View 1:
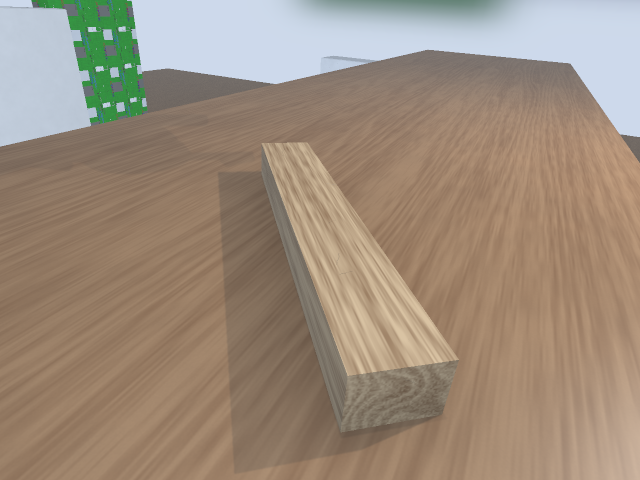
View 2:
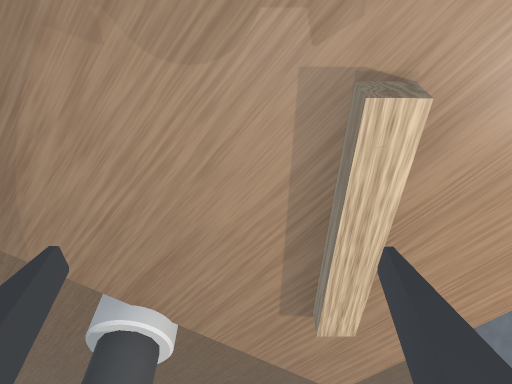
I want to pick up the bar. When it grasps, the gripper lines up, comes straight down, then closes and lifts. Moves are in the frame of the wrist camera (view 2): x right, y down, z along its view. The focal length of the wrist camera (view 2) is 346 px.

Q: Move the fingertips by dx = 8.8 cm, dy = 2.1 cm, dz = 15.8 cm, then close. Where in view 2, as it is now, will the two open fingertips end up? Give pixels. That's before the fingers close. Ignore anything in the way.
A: (291, 245) and (420, 245)

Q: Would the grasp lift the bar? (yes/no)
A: yes
